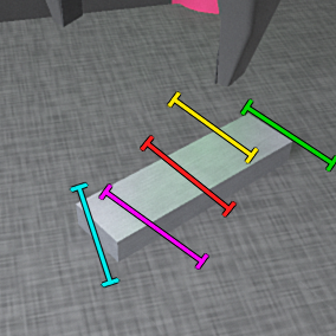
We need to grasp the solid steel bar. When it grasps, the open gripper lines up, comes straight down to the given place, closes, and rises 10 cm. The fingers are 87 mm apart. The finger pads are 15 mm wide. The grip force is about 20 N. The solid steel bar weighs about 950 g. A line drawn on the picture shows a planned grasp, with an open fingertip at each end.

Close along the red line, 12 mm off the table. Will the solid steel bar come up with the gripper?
Yes.
